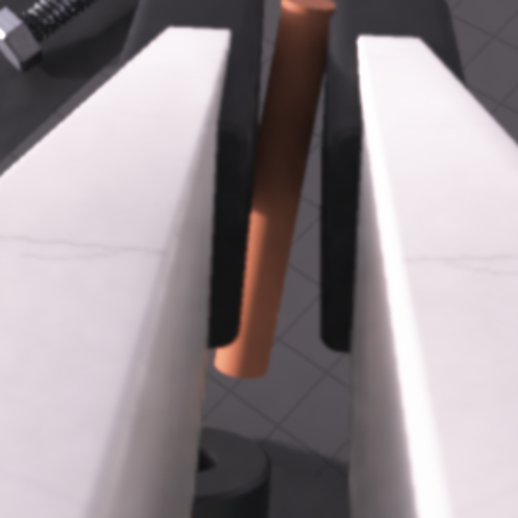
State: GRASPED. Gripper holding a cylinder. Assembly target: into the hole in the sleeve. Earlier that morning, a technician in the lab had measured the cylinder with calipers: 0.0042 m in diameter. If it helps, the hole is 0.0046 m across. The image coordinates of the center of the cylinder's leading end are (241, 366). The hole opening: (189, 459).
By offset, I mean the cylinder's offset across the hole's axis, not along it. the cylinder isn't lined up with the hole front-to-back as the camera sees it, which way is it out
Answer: forward, toward the camera

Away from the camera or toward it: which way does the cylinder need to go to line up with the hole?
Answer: away

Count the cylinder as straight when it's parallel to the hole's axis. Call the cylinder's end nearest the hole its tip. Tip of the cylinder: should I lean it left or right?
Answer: Right.

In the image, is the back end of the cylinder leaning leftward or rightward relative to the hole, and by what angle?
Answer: Rightward, 7°

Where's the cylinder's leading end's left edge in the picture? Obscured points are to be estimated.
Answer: (215, 363)

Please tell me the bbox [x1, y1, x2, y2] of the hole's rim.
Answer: [160, 447, 218, 473]

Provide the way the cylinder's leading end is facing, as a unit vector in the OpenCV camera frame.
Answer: [-0.19, 0.97, 0.16]

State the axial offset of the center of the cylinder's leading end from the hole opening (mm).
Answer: 8.8

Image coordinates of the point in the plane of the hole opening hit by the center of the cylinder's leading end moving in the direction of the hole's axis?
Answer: (236, 469)

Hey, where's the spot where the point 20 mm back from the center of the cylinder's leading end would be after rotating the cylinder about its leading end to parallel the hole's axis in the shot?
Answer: (253, 125)

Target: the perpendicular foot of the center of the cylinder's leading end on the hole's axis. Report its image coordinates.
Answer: (194, 357)
